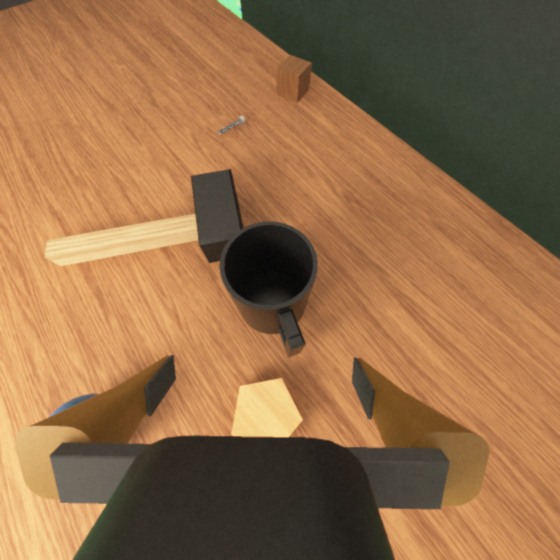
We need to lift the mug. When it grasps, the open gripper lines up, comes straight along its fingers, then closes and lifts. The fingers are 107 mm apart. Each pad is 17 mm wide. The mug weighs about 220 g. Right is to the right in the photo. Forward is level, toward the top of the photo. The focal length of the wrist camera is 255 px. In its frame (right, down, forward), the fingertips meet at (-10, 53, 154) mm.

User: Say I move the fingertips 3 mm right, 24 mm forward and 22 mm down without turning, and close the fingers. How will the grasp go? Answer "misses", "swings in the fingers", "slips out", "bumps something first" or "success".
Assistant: slips out

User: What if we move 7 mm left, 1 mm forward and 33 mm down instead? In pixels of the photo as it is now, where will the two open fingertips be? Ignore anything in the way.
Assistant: (183, 368) and (330, 370)

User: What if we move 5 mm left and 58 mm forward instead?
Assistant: (181, 278) and (336, 280)
